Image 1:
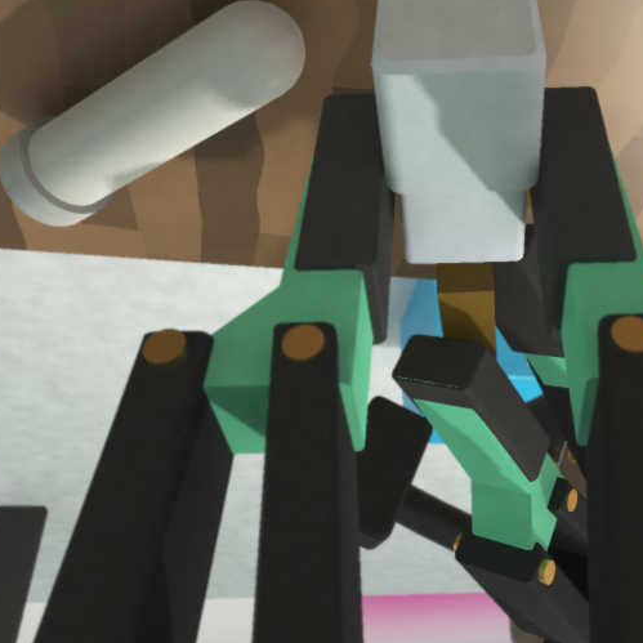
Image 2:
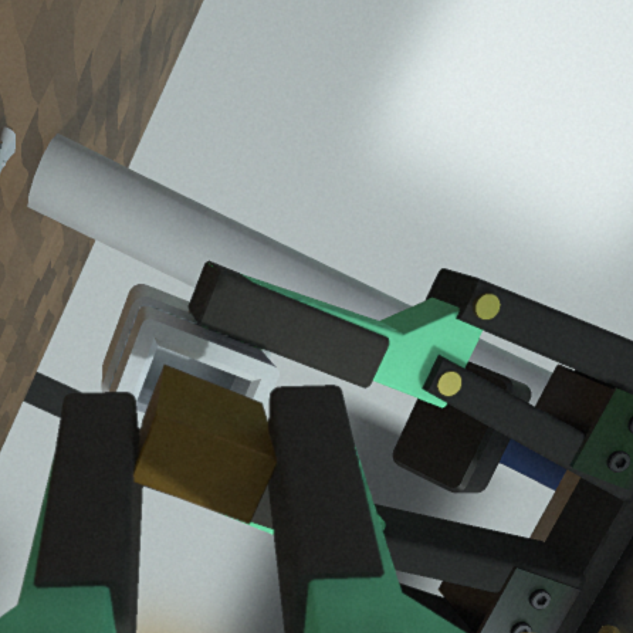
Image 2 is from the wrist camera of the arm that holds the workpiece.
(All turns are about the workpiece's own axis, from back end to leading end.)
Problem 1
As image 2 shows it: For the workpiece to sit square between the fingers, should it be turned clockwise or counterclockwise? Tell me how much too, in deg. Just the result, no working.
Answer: Counterclockwise, 24 degrees

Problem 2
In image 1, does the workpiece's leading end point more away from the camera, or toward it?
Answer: Toward

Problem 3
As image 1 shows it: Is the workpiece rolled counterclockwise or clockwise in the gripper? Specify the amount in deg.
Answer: Counterclockwise, 24 degrees
